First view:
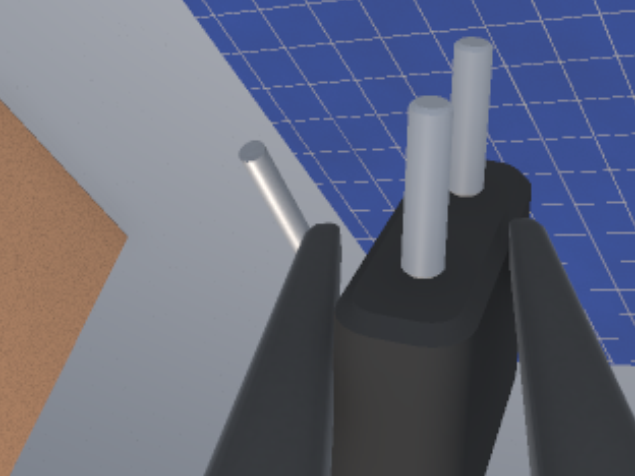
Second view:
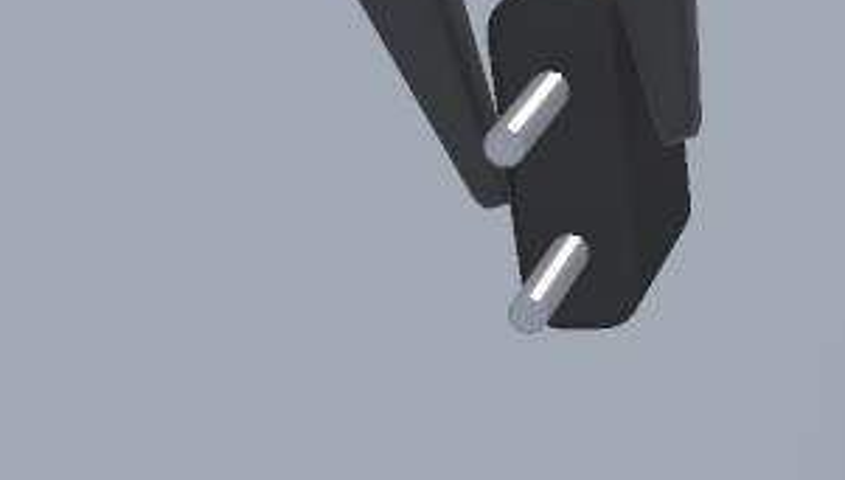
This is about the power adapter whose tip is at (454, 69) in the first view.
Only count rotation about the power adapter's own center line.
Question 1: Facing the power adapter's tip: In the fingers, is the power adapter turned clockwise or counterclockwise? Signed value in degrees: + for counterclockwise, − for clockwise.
-15.3
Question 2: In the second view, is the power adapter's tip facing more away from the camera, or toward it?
toward
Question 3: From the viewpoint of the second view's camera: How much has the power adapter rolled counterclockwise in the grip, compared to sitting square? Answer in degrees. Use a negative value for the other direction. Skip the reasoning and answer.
-15.3
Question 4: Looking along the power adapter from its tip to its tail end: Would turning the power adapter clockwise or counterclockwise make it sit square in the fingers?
counterclockwise
